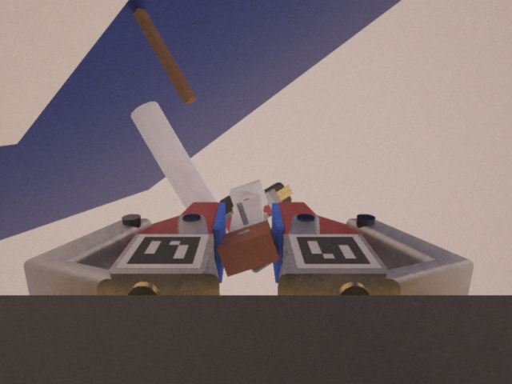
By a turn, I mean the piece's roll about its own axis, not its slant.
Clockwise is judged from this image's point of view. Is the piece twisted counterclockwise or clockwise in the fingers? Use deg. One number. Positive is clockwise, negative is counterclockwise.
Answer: -19

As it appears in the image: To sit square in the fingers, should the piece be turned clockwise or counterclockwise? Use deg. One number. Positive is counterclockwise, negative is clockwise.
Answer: -19

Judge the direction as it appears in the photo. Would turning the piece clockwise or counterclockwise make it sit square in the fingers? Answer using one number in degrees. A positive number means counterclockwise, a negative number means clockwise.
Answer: -19
